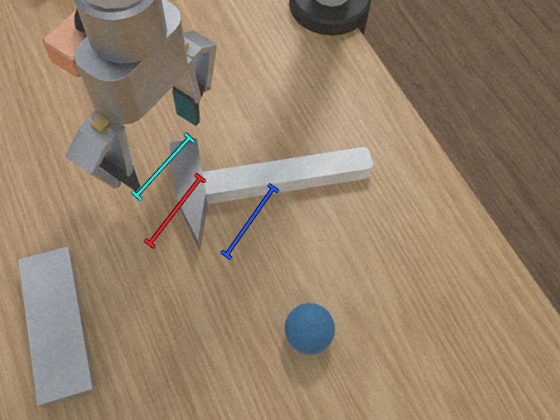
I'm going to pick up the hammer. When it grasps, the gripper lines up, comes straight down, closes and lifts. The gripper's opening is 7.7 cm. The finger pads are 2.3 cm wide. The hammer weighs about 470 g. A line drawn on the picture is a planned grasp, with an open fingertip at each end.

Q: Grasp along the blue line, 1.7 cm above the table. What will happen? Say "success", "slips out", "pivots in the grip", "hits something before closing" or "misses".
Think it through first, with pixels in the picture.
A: Open fingertips: (226, 254) and (273, 188)
Way in: a finger hits the hammer at (263, 180).
Answer: hits something before closing
